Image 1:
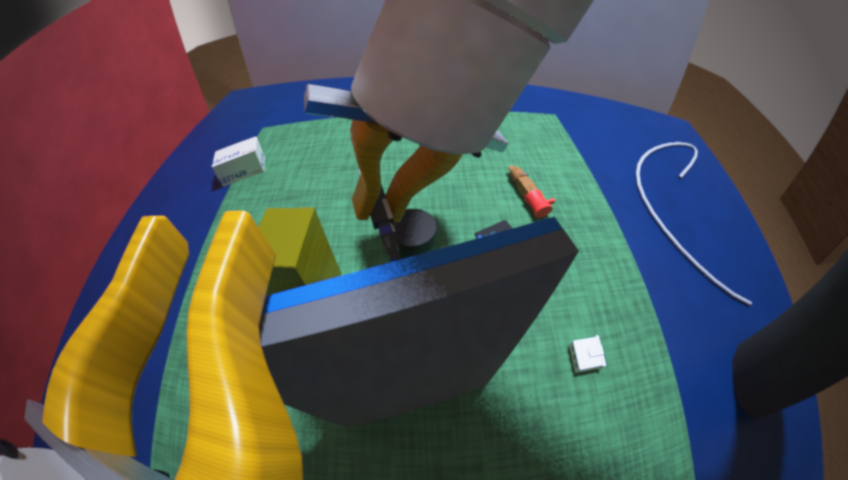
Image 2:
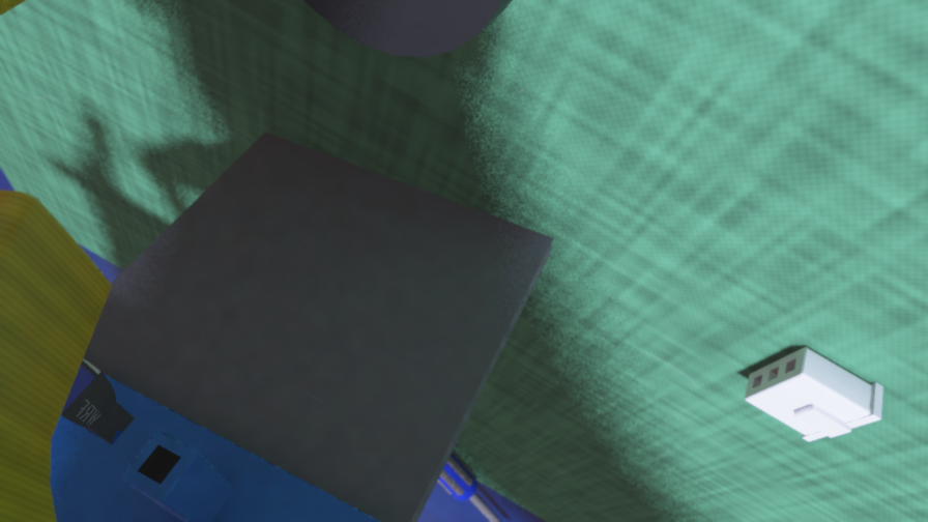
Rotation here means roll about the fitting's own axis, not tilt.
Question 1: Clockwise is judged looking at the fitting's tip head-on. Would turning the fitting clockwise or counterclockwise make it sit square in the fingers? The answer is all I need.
clockwise
